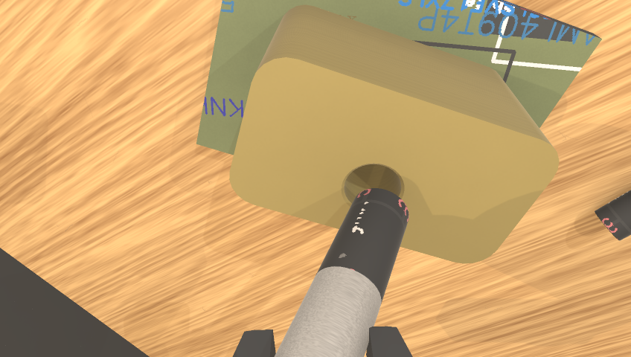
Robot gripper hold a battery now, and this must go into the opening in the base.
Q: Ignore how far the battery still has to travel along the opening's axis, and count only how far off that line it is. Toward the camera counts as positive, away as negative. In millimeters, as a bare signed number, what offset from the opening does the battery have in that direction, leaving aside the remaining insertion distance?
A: -0.9
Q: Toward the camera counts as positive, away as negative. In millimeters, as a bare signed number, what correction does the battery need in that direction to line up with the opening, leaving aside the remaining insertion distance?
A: 0.9
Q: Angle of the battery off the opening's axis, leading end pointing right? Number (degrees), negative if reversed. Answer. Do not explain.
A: 17.4
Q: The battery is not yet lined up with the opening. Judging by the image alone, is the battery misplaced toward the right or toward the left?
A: Toward the right
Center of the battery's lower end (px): x=380, y=211
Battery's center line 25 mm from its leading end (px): x=358, y=265
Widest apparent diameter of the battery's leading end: 58 px
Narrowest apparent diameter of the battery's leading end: 43 px
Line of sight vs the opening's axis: 36.1°
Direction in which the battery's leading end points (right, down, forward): [0.36, -0.55, 0.76]
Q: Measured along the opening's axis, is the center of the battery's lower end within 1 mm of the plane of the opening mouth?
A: No
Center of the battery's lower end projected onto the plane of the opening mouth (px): x=378, y=191
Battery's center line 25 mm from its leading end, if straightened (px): x=385, y=268
